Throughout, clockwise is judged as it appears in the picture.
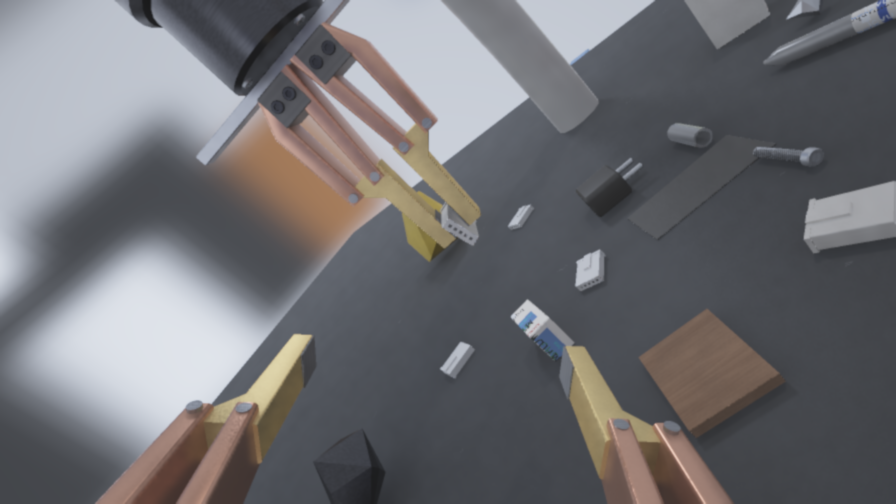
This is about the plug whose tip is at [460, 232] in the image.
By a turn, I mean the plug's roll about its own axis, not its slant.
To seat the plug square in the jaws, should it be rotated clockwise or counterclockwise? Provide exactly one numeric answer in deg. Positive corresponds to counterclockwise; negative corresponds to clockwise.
-13
